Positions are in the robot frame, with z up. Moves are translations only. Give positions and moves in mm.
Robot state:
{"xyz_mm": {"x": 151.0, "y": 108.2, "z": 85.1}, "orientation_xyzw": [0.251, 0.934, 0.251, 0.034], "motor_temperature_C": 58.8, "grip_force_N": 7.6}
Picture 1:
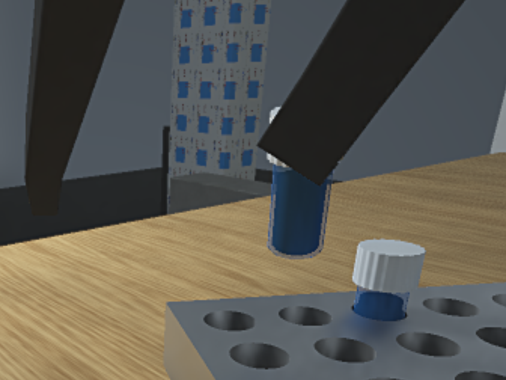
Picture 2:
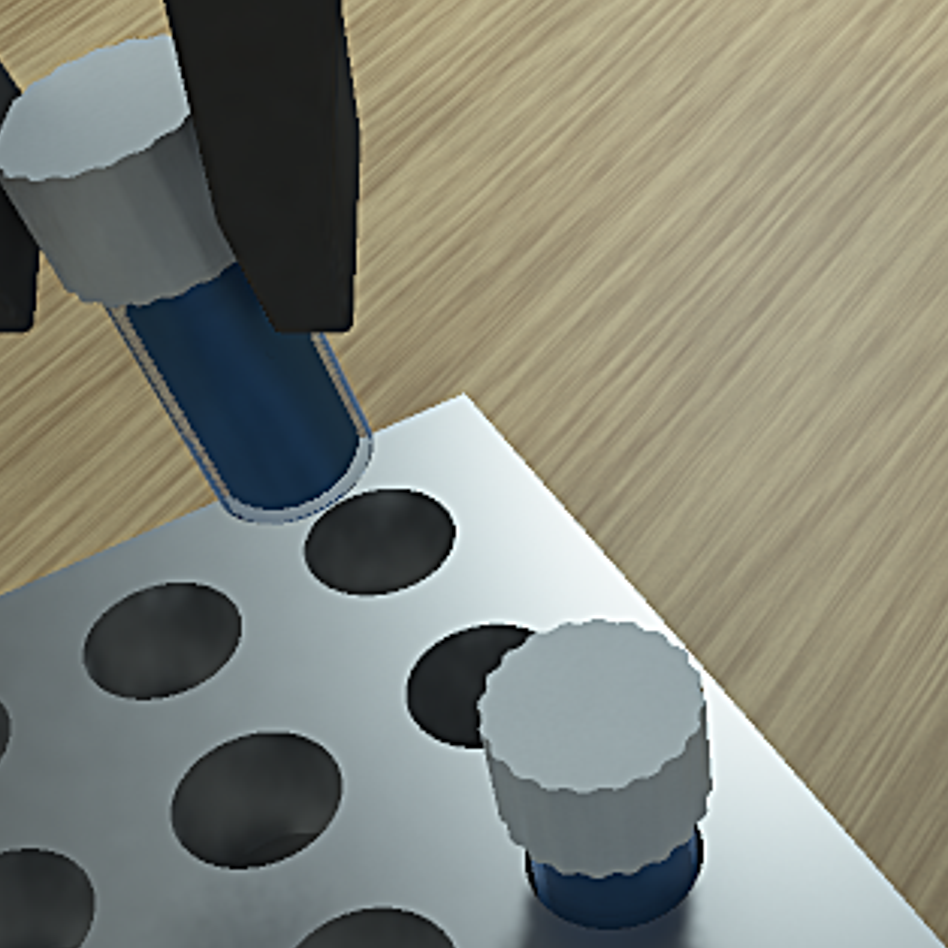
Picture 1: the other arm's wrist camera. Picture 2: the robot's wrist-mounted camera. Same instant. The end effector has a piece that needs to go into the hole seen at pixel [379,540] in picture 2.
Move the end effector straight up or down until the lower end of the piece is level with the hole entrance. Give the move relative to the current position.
{"x": 0.0, "y": 0.0, "z": -28.8}
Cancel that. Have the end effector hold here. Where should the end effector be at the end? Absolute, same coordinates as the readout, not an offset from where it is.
{"x": 151.0, "y": 108.2, "z": 85.1}
